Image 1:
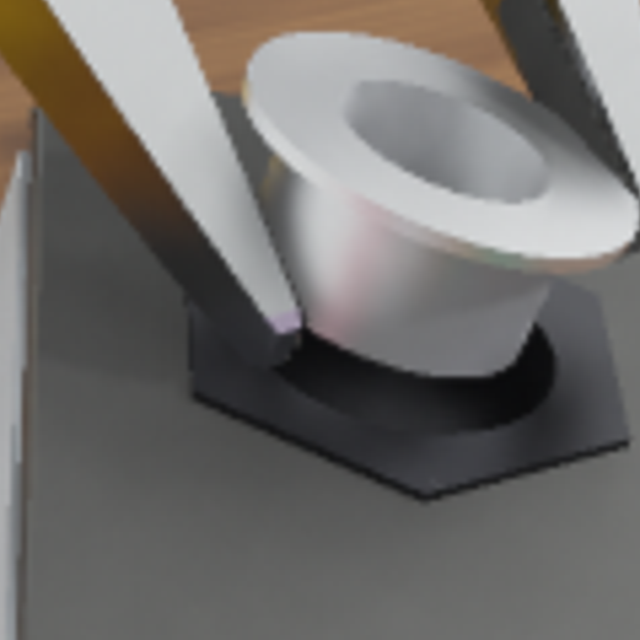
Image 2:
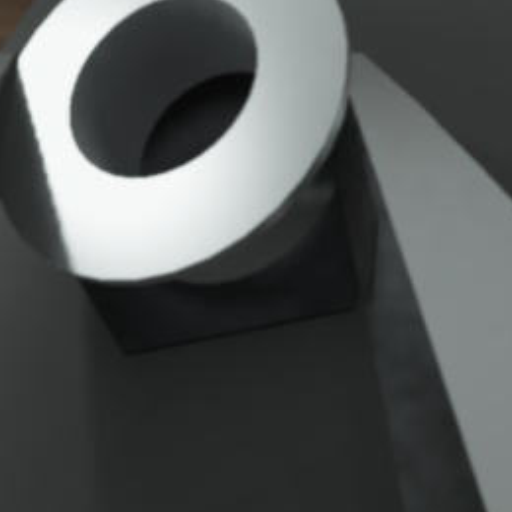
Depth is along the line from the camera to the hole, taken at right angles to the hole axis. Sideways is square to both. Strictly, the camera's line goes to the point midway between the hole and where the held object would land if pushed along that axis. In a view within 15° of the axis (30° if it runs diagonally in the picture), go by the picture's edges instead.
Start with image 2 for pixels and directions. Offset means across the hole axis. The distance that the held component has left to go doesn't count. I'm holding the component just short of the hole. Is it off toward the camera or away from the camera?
It's off toward the camera.
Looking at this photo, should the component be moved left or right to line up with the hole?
It should be moved left.
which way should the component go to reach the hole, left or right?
left
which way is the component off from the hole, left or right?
right
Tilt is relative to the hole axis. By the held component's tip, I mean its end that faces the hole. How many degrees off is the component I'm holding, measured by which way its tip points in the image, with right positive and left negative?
11°
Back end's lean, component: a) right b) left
b
